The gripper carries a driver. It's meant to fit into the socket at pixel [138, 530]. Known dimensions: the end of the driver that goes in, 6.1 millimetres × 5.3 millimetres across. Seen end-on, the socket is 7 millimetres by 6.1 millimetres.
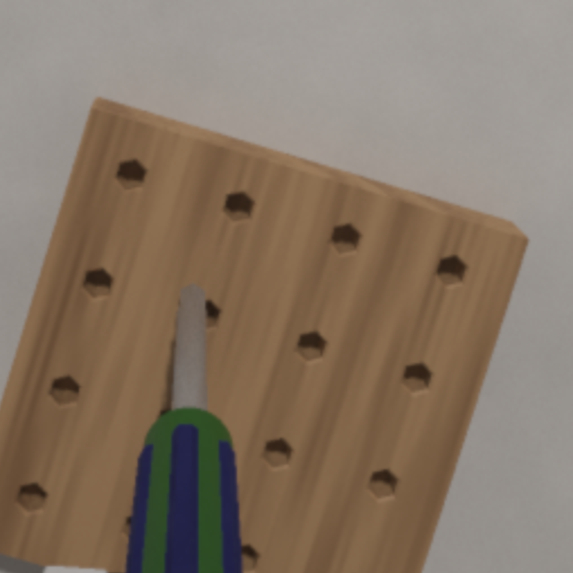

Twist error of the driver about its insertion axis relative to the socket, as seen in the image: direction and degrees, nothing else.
counterclockwise 12°
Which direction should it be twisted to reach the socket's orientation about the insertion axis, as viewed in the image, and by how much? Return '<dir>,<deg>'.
clockwise,12
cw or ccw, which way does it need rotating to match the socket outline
cw
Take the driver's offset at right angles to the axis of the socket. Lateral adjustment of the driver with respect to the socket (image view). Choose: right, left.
Left
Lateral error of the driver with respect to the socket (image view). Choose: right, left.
Right
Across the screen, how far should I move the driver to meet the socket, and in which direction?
9 mm to the left
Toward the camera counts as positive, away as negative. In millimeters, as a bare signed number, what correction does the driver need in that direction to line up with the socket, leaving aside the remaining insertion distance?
-56
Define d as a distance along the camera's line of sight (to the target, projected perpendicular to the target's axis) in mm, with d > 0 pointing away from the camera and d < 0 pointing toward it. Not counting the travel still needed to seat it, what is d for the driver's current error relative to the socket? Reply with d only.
-56
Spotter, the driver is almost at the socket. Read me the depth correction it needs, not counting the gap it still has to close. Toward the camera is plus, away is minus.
-56 mm
